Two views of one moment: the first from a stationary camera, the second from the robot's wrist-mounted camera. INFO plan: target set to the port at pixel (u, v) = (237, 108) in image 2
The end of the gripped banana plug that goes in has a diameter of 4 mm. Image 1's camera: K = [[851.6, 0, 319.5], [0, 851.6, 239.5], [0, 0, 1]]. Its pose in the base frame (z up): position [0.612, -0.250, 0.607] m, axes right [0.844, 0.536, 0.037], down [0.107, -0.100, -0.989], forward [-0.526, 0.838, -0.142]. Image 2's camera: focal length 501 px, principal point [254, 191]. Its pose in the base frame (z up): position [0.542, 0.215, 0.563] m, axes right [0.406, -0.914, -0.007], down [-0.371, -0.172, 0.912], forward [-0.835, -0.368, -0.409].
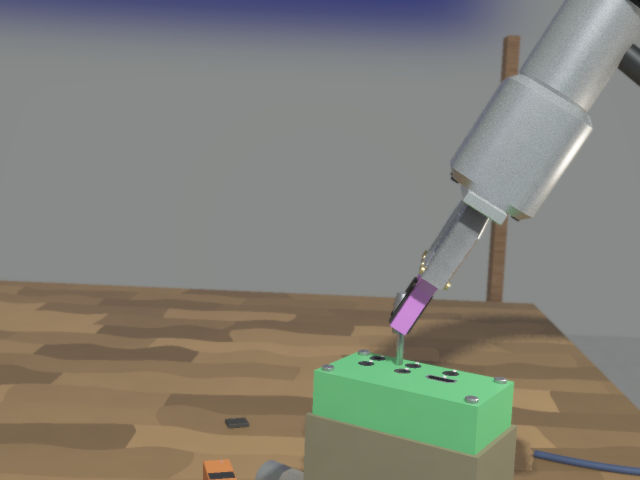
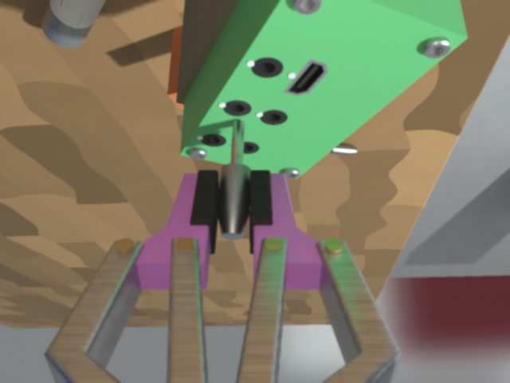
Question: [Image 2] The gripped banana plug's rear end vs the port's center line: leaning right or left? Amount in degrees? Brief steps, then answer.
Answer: Tip at [239, 122]
30 mm back along its center line: [233, 204]
If it were straight, that would be at [237, 205]
The difference has a component of 3.3 px left
At about 3.23 px/mm, that's 3.3 / 3.23 = 1.0 mm
Its rear end leans asin(1.0 / 30) = 2° that way, so its tip points right
Final answer: left, 2°
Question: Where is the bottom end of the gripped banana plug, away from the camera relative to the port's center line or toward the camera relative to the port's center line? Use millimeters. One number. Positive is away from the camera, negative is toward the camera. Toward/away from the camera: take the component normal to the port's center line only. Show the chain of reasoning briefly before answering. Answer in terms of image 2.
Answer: Image 2: tip at [239, 122], port at [237, 108]
Image 1: tip at [399, 364], port at [413, 365]
Let g be the gap along the axis, d the offset away from image 2's camera, and s the offset to the right in image 2
s ≈ 0.7 mm
In image 2 it looks 4.5 mm out along the axis: 0.83 g + 0.55 d = 4.5
In image 1 it looks -7.8 mm across the axis (right is positive): -1.0 d - 0.07 s = -7.8
Solving: g = 0.3 mm, d = 7.8 mm
Final answer: 7.8
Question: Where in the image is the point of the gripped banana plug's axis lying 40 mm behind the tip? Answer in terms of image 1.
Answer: [403, 293]
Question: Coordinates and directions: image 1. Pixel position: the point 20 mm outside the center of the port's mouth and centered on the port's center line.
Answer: [415, 330]
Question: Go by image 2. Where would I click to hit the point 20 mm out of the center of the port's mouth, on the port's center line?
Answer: [235, 164]
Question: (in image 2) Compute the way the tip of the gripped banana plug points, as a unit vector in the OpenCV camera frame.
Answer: [0.04, -0.91, 0.41]
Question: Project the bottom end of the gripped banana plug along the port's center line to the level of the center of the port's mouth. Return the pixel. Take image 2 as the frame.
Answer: [239, 121]
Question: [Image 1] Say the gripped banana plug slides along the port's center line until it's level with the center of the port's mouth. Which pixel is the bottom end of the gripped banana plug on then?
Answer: [398, 364]
